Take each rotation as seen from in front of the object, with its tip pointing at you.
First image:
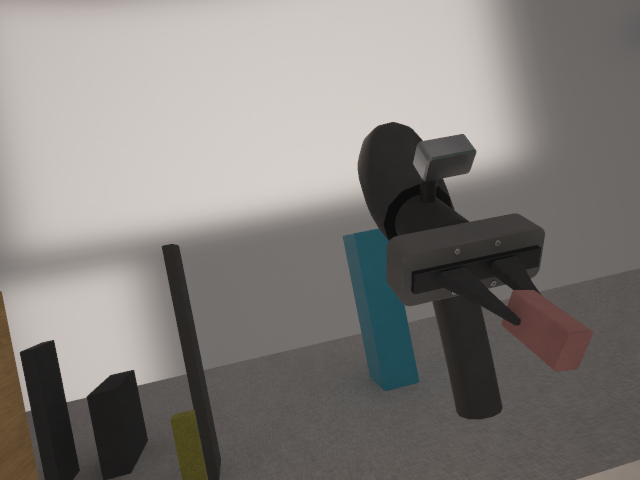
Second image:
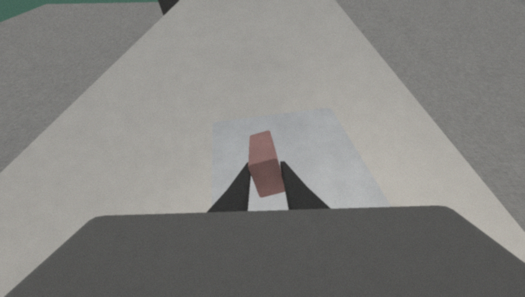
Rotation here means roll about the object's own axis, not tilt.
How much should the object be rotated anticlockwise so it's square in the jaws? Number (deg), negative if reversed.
14
